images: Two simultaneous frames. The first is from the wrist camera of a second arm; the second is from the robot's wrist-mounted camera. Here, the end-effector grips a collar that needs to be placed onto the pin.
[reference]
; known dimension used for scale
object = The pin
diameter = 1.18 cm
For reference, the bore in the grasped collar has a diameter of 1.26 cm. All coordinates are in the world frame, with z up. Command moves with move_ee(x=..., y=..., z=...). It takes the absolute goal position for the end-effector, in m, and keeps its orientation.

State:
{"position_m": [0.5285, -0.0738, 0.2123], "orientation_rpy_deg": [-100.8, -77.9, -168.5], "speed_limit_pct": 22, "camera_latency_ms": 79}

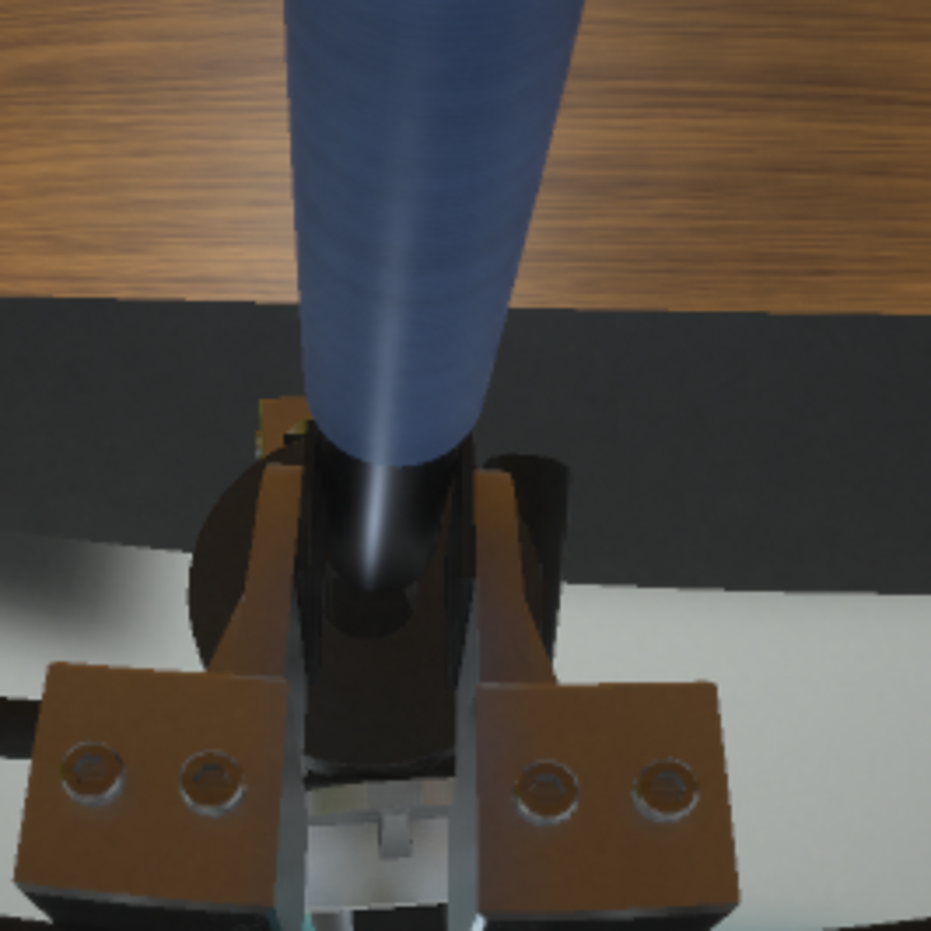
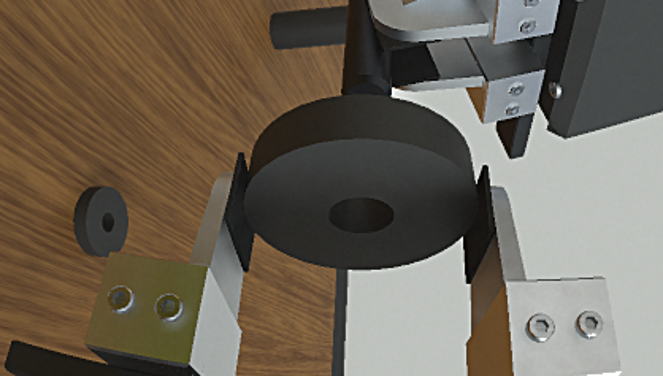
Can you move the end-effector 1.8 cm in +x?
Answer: move_ee(x=0.5465, y=-0.0738, z=0.2123)
